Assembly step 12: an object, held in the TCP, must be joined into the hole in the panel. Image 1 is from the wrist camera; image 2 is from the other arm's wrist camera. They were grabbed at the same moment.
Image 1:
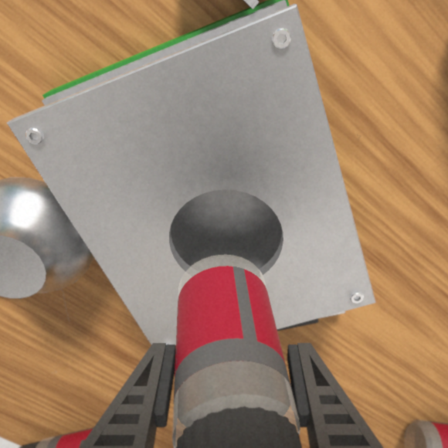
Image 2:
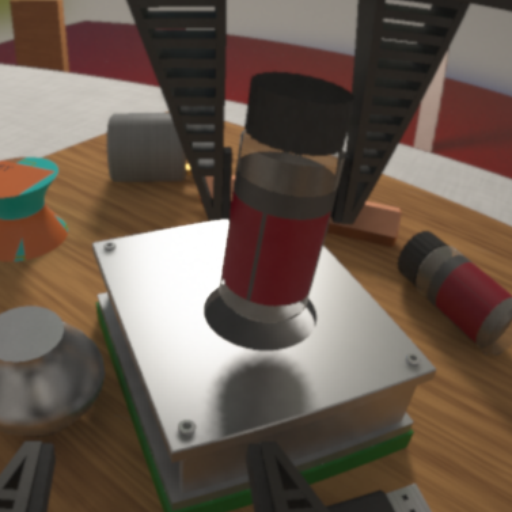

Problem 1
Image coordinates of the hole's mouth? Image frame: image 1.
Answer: [226, 241]
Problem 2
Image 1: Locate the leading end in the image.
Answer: [221, 286]
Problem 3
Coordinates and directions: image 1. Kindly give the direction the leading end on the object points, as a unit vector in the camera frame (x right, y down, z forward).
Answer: [-0.08, -0.49, 0.87]
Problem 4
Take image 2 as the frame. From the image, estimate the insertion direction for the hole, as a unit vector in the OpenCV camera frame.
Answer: [0.03, 0.80, 0.59]
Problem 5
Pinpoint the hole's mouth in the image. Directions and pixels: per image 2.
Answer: [260, 311]
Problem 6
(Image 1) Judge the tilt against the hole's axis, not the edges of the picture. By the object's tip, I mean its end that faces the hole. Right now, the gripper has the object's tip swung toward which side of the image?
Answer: Left
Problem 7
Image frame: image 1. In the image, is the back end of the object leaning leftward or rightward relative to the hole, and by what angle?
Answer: Rightward, 5°
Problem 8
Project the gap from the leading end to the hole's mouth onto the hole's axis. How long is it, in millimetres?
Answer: 11.4 mm
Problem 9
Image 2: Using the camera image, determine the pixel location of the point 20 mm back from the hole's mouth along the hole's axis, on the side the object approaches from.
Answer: [266, 255]
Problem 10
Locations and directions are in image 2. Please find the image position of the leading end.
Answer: [262, 297]
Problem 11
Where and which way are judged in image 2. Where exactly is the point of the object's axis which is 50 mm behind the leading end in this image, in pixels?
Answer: [296, 126]
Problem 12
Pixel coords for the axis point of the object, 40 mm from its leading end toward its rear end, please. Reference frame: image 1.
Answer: [234, 409]
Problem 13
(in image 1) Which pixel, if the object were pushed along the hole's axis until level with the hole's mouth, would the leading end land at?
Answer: [222, 262]
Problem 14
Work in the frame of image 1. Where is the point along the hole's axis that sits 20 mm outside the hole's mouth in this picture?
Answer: [225, 282]
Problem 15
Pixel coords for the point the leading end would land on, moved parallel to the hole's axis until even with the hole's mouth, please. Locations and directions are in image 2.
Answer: [258, 328]
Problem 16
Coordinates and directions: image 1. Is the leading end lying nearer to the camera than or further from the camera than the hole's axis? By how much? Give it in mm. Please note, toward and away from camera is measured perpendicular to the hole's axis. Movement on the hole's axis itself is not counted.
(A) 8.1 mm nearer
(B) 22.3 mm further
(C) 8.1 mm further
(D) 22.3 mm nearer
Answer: C
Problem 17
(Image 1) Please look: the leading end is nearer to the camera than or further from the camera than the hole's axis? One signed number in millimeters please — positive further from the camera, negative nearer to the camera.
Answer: 8.1
